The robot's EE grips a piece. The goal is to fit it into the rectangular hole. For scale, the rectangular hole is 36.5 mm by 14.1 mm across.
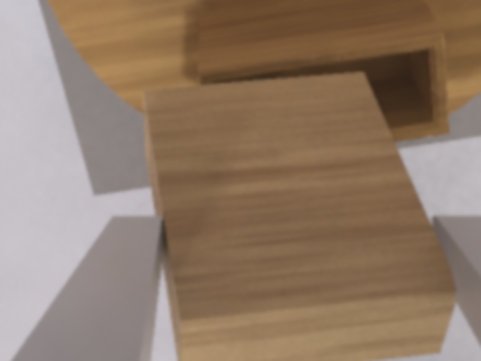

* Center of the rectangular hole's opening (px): (326, 105)
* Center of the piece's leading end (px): (252, 113)
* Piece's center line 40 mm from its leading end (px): (307, 302)
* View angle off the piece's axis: 42°
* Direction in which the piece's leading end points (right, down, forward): [-0.15, -0.68, 0.72]
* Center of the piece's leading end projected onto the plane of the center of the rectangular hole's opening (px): (251, 97)
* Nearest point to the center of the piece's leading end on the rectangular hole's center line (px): (330, 122)

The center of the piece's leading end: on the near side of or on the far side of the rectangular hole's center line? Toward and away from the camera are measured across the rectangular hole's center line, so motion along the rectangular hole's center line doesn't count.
Near side

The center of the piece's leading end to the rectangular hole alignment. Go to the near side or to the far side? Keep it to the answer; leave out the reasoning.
Far side

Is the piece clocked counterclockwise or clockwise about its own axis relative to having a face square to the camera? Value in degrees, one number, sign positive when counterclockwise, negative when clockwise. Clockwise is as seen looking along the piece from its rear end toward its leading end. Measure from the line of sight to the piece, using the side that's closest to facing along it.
-15

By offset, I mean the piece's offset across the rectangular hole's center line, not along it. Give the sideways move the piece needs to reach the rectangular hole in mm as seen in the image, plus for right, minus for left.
+12.5 mm

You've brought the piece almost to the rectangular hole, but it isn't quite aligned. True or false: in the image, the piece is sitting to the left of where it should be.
True

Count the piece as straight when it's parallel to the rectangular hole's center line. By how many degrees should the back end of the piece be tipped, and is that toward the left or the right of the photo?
6°, toward the left.

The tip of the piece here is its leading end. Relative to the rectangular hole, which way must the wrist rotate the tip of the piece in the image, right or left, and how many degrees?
Right, 6 degrees

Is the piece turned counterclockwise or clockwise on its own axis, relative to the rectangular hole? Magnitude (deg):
Clockwise, 10°

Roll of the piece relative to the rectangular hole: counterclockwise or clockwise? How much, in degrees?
Clockwise, 10°

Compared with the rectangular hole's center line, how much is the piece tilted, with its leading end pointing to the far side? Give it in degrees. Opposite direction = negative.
-15
